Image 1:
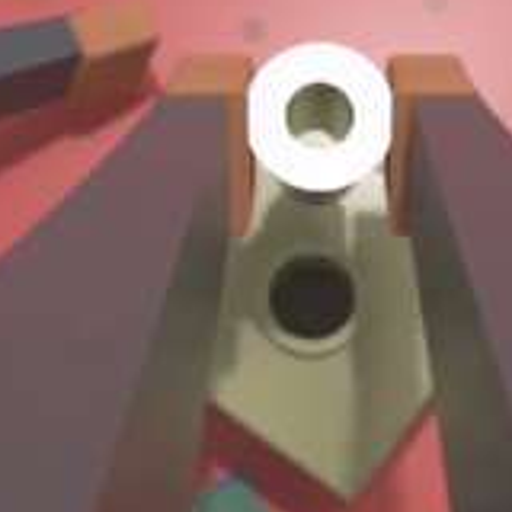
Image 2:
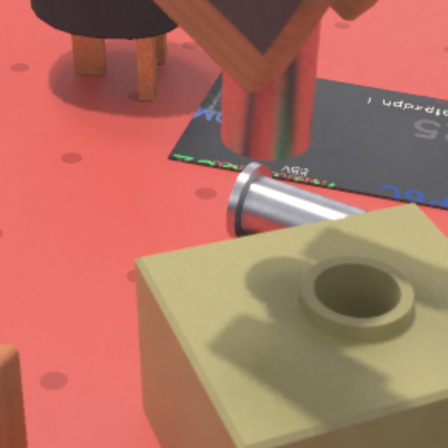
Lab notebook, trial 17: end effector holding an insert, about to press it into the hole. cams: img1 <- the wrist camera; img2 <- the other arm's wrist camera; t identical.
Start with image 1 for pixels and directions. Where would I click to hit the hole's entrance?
x=312, y=297

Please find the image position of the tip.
x=316, y=161

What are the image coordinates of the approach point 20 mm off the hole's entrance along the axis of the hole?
x=311, y=286

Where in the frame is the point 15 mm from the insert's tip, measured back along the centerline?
x=318, y=139

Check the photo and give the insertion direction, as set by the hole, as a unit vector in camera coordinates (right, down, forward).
[0.00, 0.21, 0.98]

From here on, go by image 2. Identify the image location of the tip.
x=265, y=137

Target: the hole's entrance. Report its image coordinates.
x=357, y=289

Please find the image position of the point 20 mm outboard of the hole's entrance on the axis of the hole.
x=374, y=172

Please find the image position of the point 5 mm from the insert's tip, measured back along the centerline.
x=267, y=104

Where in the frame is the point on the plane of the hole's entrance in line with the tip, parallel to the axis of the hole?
x=259, y=248

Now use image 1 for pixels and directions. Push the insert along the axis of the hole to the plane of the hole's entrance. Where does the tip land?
x=317, y=183

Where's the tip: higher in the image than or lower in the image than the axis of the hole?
higher

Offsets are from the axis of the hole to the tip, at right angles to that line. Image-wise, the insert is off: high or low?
High

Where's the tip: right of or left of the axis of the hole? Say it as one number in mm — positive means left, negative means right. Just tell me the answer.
-0.7
